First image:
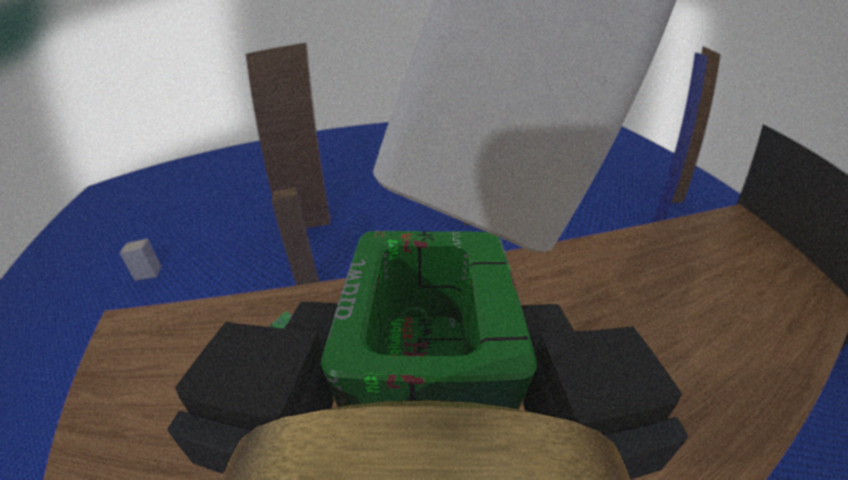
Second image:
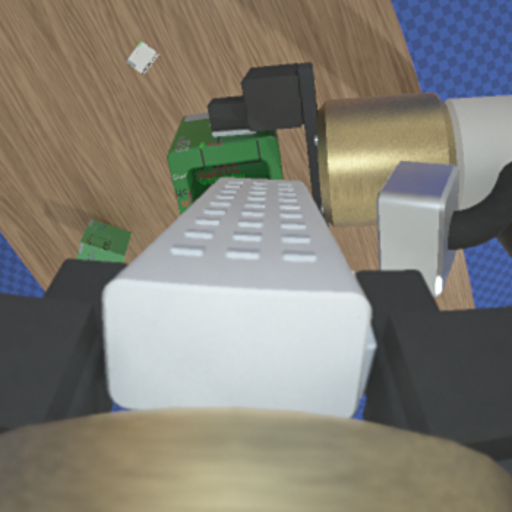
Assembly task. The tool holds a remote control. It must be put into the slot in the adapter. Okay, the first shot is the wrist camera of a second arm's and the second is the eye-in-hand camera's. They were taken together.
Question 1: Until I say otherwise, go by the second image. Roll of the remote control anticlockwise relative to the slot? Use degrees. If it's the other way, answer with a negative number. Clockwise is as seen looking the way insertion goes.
-10
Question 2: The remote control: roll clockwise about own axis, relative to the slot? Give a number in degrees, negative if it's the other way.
10
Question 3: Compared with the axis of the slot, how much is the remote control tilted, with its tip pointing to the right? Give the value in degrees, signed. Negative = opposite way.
3
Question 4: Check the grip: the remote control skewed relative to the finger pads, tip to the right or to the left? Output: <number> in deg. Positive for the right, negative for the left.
3
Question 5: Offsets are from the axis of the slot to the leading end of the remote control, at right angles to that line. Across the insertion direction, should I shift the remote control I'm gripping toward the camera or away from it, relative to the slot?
I should shift it away from the camera.
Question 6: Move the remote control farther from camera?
Yes
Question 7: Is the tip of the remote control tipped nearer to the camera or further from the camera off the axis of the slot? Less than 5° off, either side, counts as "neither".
Further
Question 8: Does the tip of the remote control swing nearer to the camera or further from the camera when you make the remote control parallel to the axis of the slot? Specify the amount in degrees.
20° nearer
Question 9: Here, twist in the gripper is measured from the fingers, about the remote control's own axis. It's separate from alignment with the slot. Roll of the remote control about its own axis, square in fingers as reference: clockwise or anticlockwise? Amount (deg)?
0°
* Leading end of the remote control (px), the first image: (472, 170)
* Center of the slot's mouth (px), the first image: (424, 287)
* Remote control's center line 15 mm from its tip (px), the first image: (516, 70)
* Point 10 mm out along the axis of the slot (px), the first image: (424, 251)
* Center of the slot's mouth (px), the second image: (229, 187)
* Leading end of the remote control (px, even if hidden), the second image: (260, 204)
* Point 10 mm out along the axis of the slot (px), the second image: (228, 197)
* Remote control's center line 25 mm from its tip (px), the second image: (258, 216)
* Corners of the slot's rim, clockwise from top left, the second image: (184, 170), (267, 158), (273, 203), (194, 213)
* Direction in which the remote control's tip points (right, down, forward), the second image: [0.07, -0.07, 1.00]
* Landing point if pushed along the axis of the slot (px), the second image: (258, 168)
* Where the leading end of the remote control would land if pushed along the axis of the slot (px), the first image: (458, 334)
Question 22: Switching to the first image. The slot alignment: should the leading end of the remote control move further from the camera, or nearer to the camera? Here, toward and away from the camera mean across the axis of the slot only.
Further
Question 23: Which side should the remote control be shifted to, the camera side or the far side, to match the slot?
The far side, 14.0 mm.
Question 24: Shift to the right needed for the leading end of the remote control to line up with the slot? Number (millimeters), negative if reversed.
-7.7
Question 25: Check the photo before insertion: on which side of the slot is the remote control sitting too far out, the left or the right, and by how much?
The right, 7.7 mm
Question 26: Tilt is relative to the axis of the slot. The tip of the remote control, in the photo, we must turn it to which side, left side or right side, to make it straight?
right
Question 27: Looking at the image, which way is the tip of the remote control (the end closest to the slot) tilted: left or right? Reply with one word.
left
